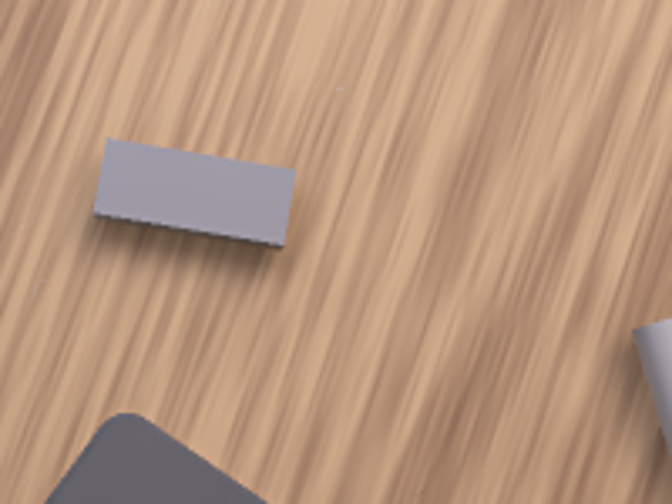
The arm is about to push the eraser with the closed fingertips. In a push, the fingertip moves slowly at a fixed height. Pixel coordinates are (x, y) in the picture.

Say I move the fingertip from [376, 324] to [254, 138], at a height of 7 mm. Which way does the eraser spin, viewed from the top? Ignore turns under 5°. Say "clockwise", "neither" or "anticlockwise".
anticlockwise

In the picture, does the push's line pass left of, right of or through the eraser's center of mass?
Right of it

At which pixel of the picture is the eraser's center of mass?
[195, 194]

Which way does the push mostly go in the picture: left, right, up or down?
up
